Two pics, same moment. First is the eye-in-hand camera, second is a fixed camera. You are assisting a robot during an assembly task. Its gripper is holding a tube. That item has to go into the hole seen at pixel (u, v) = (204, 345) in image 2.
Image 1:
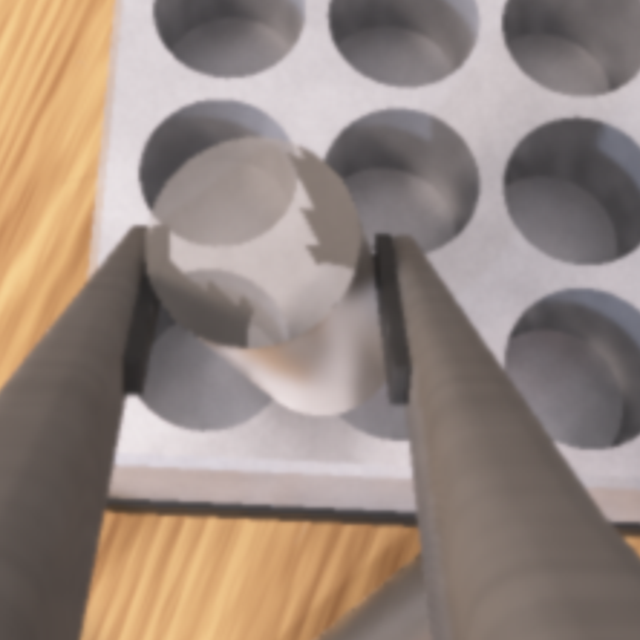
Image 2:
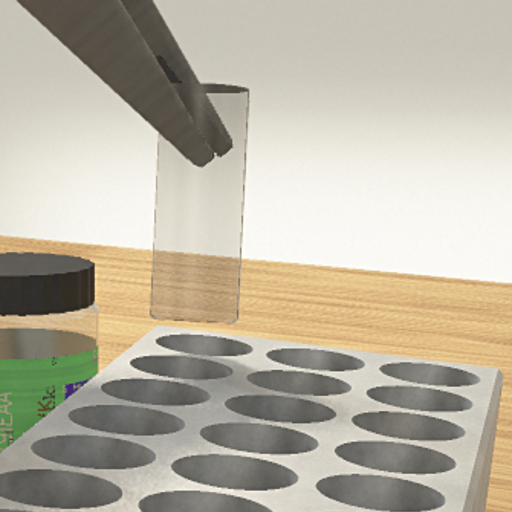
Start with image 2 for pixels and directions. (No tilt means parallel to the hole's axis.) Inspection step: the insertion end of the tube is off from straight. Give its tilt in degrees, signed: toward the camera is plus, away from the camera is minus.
11°

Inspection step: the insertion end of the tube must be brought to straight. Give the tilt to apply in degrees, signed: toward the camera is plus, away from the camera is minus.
-11°

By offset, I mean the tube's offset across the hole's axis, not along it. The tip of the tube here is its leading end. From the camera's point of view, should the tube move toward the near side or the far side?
Toward the far side.

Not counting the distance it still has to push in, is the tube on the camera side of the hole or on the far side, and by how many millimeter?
On the camera side, 16.9 mm.

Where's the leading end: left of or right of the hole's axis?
left

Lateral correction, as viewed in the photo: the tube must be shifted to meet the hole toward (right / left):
Right
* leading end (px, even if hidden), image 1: (323, 339)
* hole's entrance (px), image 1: (207, 348)
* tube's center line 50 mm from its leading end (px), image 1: (263, 257)
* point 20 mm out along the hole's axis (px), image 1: (201, 313)
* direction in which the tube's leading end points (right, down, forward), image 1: [0.15, 0.23, 0.96]
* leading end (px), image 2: (194, 321)
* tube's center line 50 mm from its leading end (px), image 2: (203, 116)
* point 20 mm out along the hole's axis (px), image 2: (211, 268)
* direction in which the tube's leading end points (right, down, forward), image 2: [-0.04, 1.00, 0.07]
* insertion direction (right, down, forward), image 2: [-0.08, 0.96, 0.26]
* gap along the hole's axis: 9.2 mm
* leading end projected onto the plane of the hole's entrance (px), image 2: (190, 357)
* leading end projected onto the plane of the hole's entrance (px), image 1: (320, 355)

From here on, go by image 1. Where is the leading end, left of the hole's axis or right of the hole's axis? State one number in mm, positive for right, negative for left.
17.1

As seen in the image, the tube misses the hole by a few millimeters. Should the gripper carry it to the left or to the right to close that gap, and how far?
To the left, 17.1 mm
